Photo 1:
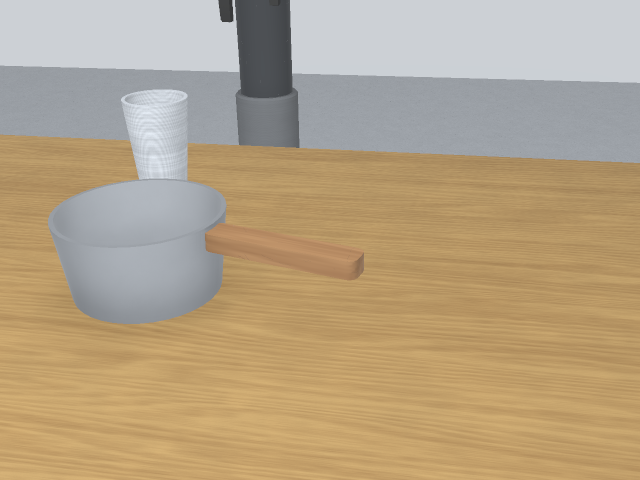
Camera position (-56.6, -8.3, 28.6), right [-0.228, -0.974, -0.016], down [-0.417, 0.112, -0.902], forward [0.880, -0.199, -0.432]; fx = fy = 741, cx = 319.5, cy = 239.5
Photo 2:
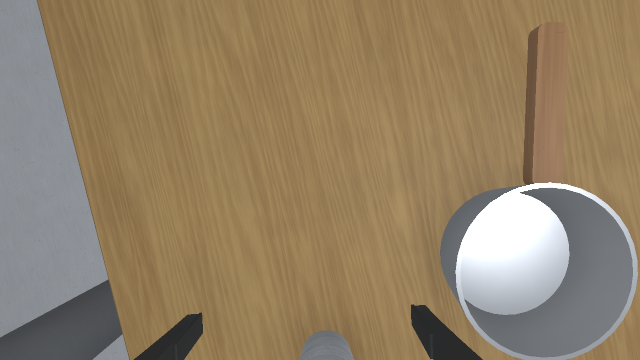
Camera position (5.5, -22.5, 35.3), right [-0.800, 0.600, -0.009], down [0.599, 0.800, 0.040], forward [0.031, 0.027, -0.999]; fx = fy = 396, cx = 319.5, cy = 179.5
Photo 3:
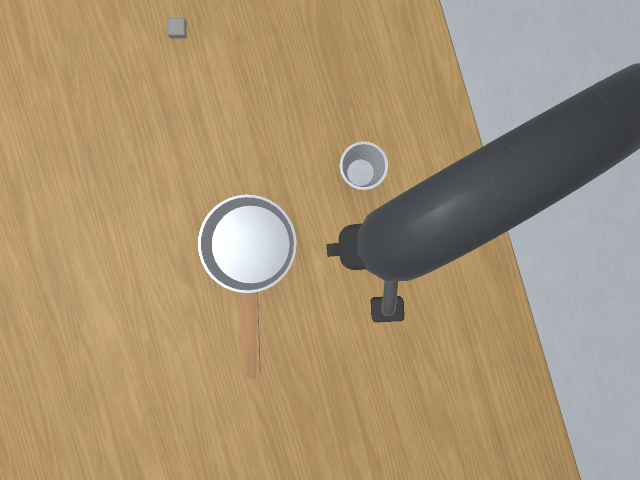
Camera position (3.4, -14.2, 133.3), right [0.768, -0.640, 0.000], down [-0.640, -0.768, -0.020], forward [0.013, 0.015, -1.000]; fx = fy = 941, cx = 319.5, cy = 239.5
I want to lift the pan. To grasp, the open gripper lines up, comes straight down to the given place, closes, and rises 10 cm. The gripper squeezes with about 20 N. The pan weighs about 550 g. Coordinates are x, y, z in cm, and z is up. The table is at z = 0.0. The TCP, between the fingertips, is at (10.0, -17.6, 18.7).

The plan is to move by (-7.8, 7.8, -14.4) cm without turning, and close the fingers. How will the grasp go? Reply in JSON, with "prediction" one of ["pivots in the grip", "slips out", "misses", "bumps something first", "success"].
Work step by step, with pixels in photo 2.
Open fingertips: (396, 269) and (509, 265)
Their height above the table: 4.3 cm
Way in: clear.
The fingers overlap it by 2.3 cm from their tips.
Width at the pads: 0.6 cm
Once gripped, the pads press on it about 5° from head-on.
Weight: about 550 g
Center of mass: (519, 251), 6.4 cm horizontally from the middle of where it's gripped
The pads can hold that.
Answer: {"prediction": "success"}

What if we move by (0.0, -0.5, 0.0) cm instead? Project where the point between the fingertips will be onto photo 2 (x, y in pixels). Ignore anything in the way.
(299, 309)
